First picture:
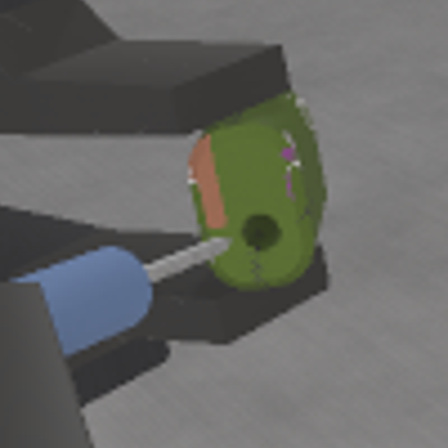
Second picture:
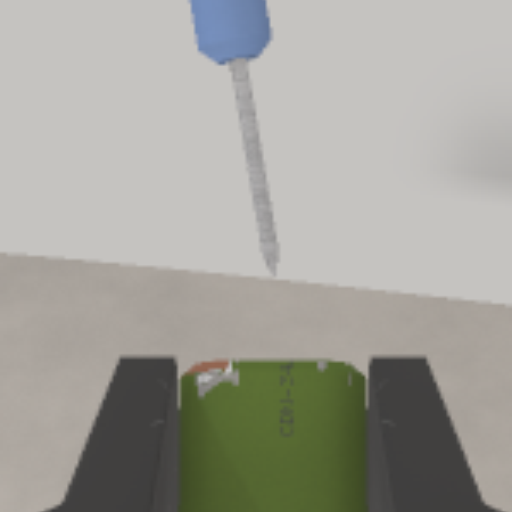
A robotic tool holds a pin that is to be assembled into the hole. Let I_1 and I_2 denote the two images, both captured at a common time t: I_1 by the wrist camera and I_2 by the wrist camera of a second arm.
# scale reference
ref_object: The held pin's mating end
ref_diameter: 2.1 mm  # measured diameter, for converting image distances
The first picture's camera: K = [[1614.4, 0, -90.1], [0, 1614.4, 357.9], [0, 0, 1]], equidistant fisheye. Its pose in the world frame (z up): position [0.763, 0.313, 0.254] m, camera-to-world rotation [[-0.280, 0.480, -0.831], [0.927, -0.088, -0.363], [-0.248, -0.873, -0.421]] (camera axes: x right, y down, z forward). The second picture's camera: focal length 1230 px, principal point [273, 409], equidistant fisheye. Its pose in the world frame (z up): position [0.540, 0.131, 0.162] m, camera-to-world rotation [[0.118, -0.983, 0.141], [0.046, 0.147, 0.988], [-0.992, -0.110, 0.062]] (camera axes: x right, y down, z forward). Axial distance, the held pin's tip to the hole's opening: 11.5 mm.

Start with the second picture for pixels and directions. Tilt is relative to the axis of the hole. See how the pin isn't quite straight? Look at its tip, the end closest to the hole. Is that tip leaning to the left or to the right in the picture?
Right
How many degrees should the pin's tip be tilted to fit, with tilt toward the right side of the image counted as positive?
-9°
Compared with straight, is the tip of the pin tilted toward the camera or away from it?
The tip is tilted 17° away from the camera.
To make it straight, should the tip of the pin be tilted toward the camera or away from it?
The tip should be tilted 17° toward the camera.
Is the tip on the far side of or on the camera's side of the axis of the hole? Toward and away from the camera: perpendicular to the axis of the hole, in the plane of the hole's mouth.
camera's side
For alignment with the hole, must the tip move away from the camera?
yes
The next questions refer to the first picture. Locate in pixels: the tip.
[230, 240]
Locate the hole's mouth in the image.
[261, 232]
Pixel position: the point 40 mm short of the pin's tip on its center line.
[65, 308]
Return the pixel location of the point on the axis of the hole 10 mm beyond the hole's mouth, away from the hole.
[252, 256]
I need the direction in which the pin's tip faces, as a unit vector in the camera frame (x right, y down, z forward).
[0.60, -0.24, 0.76]
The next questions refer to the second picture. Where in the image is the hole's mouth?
[298, 370]
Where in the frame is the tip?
[274, 277]
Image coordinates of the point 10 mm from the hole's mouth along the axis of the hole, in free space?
[298, 292]
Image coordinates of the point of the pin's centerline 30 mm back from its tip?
[234, 40]
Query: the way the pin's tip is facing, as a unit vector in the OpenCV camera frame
[0.16, 0.97, 0.15]
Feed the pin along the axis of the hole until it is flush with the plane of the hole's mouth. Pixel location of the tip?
[274, 367]
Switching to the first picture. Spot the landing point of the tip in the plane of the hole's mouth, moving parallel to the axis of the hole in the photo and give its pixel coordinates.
[241, 214]
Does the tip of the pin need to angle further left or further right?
Further left
